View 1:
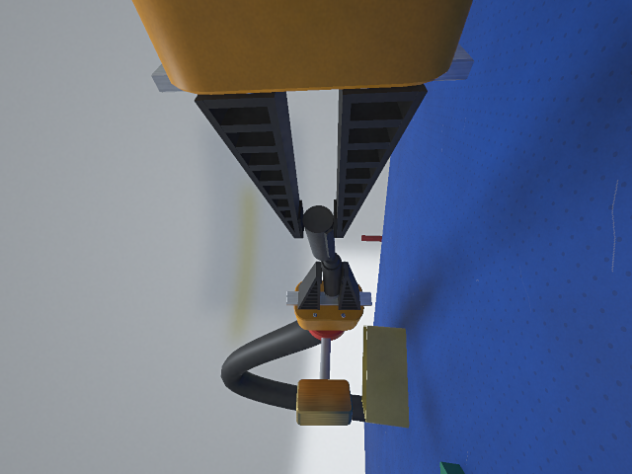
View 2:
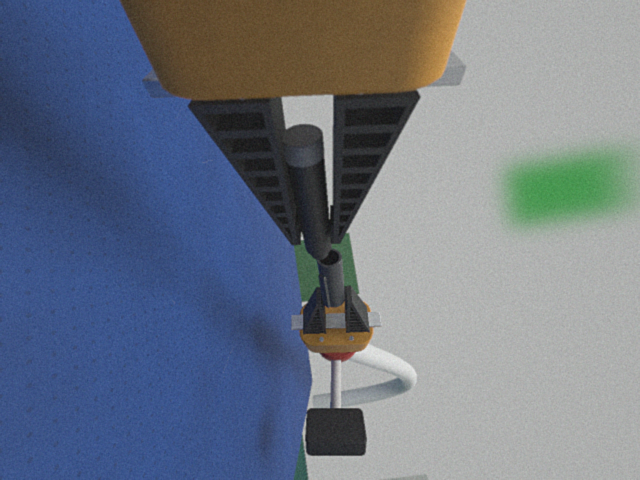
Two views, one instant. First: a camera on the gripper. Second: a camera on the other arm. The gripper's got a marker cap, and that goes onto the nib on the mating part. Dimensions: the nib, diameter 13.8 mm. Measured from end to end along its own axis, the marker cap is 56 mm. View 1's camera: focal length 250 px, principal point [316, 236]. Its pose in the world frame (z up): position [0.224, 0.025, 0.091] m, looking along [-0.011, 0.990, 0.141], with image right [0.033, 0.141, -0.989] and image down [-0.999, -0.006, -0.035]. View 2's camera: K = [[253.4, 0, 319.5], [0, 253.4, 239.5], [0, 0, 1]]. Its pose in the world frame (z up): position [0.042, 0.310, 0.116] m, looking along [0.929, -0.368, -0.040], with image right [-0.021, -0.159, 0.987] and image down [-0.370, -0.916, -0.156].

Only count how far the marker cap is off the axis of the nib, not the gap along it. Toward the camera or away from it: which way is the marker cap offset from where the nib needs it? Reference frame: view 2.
Away
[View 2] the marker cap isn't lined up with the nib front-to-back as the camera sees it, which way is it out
back, away from the camera
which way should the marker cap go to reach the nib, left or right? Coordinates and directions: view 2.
left
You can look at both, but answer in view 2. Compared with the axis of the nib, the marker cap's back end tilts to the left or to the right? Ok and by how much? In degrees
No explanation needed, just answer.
Right, 1°
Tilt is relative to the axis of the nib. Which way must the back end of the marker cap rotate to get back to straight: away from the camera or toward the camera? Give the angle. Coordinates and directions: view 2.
Away from the camera, 8°
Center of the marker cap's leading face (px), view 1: [323, 250]
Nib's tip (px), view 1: [331, 254]
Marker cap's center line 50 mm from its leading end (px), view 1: [318, 223]
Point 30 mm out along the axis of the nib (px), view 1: [330, 236]
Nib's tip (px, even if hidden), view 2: [320, 256]
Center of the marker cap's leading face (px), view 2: [329, 257]
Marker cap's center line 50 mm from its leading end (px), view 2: [333, 294]
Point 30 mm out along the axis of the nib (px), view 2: [323, 276]
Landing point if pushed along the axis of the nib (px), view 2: [328, 253]
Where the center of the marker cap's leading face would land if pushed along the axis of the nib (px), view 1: [323, 252]
